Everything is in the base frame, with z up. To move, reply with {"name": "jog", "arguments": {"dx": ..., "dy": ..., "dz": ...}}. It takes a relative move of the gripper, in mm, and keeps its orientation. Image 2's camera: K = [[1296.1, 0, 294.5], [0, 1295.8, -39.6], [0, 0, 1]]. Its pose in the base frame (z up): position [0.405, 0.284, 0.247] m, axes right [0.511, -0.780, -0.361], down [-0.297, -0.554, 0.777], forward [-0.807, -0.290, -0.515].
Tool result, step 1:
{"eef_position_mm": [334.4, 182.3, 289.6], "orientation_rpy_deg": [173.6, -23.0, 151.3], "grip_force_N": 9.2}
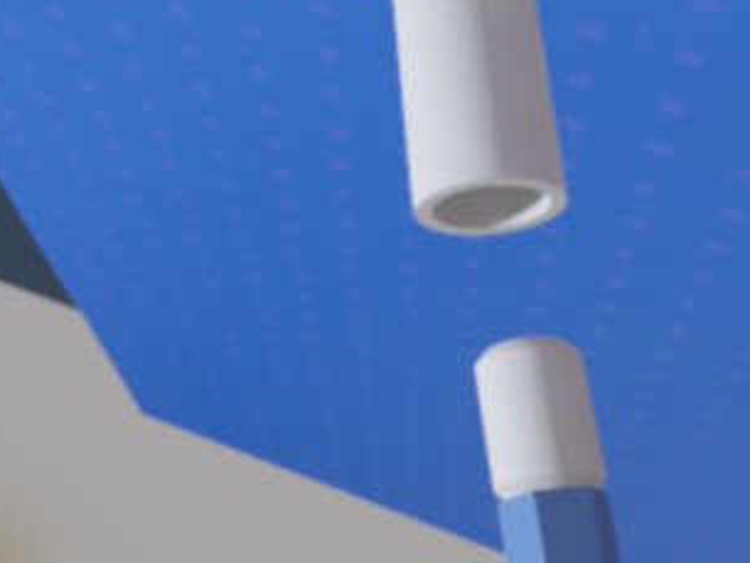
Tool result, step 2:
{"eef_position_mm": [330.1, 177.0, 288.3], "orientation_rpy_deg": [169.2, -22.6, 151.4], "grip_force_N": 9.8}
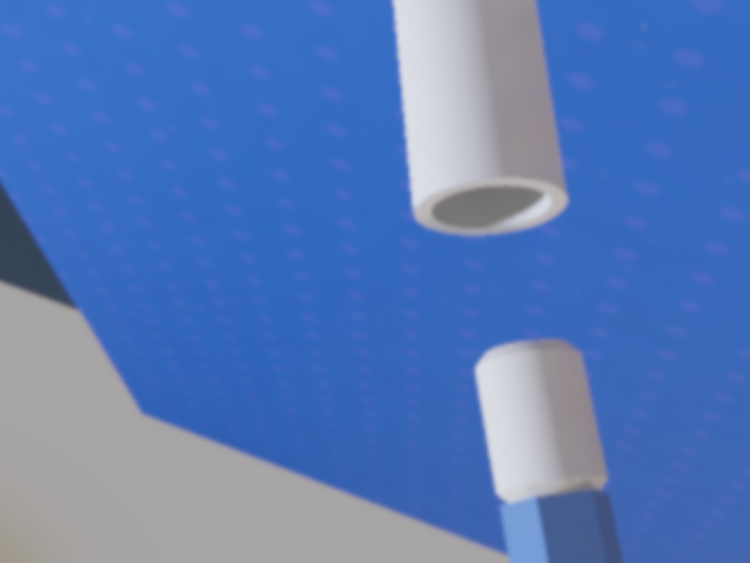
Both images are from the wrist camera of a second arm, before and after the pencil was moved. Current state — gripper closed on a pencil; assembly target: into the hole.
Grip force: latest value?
9.8 N

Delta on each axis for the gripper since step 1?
[-4.3, -5.3, -1.3]
